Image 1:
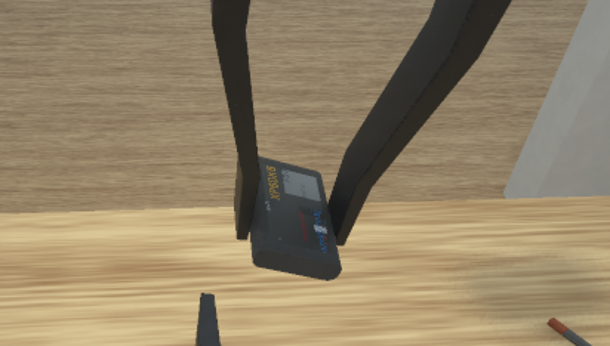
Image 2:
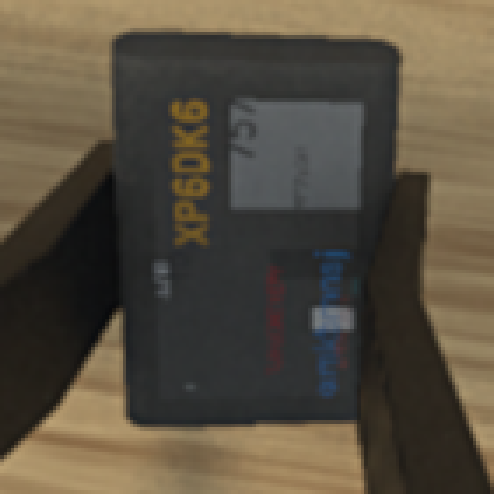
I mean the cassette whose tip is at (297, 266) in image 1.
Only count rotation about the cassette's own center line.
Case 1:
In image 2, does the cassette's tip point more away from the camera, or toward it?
away

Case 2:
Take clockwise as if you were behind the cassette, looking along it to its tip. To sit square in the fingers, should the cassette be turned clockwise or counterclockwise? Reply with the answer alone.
clockwise

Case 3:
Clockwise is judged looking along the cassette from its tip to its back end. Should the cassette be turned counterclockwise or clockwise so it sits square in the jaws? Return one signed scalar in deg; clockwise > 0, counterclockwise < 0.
-11.7

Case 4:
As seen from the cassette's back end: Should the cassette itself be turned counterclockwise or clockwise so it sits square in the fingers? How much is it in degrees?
clockwise, 11.7°

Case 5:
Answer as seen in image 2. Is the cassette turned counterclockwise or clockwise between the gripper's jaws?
counterclockwise
